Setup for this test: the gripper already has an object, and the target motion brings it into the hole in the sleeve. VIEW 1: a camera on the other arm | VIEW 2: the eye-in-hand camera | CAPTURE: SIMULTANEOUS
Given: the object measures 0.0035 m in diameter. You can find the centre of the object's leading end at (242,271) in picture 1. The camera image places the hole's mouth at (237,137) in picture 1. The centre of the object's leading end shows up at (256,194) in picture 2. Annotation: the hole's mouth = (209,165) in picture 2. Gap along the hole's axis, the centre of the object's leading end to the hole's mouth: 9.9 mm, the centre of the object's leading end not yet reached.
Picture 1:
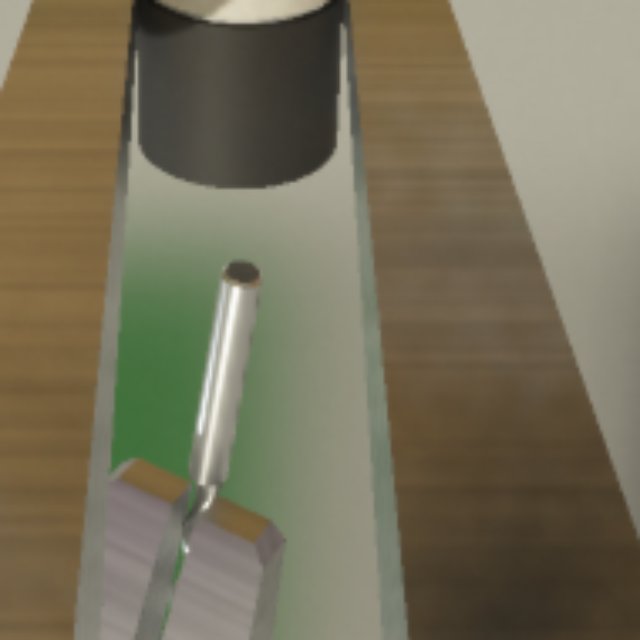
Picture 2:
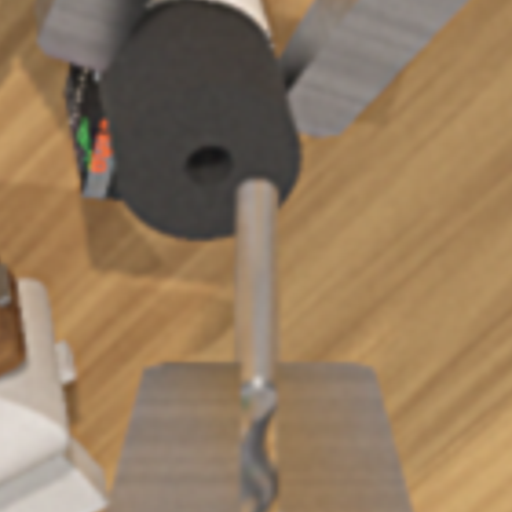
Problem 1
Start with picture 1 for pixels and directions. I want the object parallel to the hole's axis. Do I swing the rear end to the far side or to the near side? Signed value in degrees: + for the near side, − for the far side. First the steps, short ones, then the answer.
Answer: Leading end at (242,271)
20 mm back along its center line: (212,445)
If it were straight, that would be at (238,464)
The difference has a component of 16.3 px to the far side
At about 7.34 px/mm, that's 16.3 / 7.34 = 2.2 mm
Its rear end leans asin(2.2 / 20) = 6° that way, so its leading end points to the near side
Final answer: 6
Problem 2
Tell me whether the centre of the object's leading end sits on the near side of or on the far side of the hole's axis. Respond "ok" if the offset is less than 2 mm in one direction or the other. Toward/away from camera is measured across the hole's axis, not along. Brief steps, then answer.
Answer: Picture 1: leading end at (242,271), hole at (237,137)
Picture 2: leading end at (256,194), hole at (209,165)
Let g be the gap along the axis, d the offset away from picture 1's camera, and s the offset to the right in picture 1
s ≈ 0.7 mm
In picture 1 it looks 11.0 mm out along the axis: 0.87 g - 0.49 d = 11.0
In picture 2 it looks 3.1 mm out along the axis: 0.6 g + 0.66 d + 0.46 s = 3.1
Solving: g = 9.9 mm, d = -4.8 mm
Final answer: Near side
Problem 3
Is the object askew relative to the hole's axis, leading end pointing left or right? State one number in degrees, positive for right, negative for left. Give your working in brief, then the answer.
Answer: Leading end at (242,271)
20 mm back along its center line: (212,445)
If it were straight, that would be at (238,464)
The difference has a component of 26.4 px left
At about 11.45 px/mm, that's 26.4 / 11.45 = 2.3 mm
Its rear end leans asin(2.3 / 20) = 7° that way, so its leading end points right
Final answer: 7
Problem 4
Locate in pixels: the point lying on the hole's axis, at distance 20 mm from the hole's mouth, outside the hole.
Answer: (233,338)
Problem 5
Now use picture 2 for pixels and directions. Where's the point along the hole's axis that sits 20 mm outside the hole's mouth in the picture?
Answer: (243,313)
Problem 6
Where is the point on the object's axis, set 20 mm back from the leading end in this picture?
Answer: (257,365)
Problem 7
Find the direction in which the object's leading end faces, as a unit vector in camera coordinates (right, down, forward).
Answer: [0.00, -0.74, 0.68]
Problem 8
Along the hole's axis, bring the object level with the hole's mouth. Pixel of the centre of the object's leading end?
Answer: (239,124)
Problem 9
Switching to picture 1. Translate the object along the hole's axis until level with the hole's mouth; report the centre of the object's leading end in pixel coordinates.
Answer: (245,167)
